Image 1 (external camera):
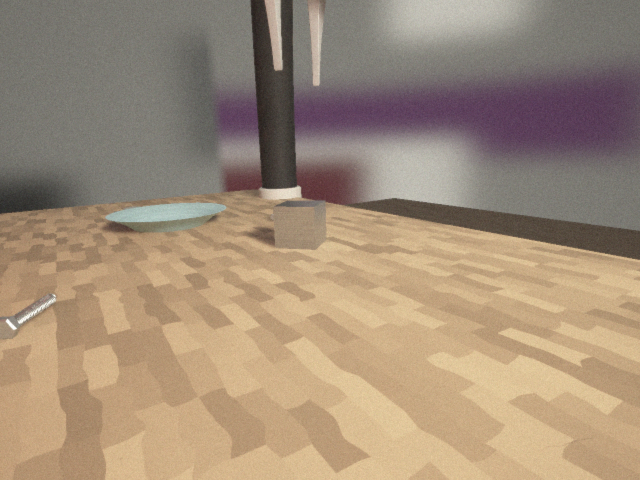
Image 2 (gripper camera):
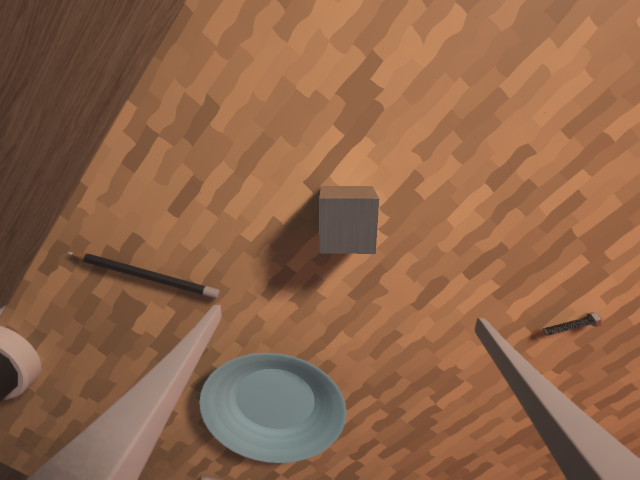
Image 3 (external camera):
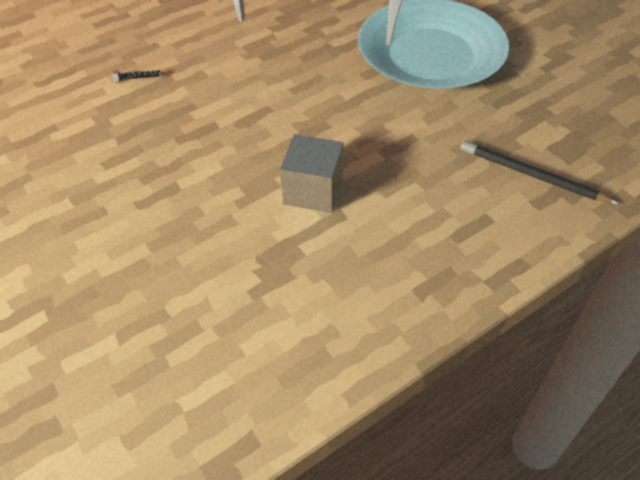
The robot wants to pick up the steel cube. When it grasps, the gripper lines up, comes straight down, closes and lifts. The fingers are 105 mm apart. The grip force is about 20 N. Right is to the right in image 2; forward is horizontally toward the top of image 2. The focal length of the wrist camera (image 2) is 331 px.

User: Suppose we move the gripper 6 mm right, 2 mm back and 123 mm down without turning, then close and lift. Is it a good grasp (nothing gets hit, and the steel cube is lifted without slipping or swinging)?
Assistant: No.

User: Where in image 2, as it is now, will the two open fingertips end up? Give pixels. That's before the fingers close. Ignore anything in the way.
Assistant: (279, 223) and (417, 229)

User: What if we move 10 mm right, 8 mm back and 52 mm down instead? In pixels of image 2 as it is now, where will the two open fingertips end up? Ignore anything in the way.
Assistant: (268, 271) and (454, 280)

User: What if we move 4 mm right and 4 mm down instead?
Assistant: (234, 306) and (482, 318)

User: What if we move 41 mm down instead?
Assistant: (245, 267) and (444, 277)

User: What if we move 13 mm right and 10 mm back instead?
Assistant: (253, 331) and (502, 344)
